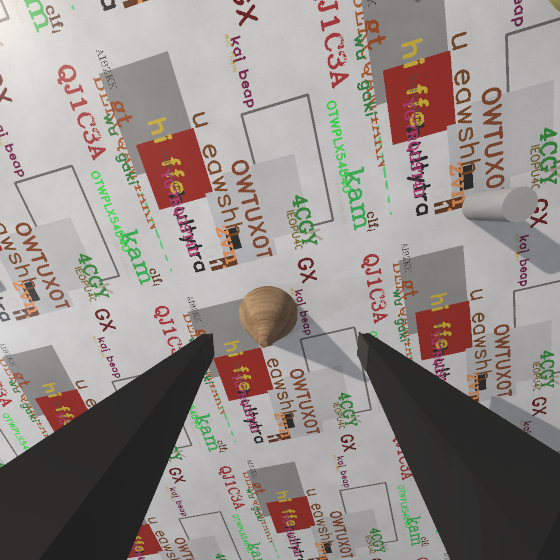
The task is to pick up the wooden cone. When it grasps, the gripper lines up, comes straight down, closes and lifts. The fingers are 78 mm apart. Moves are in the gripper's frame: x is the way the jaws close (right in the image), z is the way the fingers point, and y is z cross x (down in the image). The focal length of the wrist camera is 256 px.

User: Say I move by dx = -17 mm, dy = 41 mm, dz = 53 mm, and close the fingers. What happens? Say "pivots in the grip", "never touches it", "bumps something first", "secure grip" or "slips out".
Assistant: never touches it

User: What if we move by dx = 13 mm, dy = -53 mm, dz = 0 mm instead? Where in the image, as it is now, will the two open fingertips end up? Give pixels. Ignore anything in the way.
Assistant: [231, 246] and [391, 244]

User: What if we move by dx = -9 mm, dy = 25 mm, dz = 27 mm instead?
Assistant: [214, 358] and [330, 358]

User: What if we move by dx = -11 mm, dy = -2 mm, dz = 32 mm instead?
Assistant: [209, 317] and [327, 316]

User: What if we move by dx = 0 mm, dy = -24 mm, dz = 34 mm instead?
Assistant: [224, 284] and [345, 283]
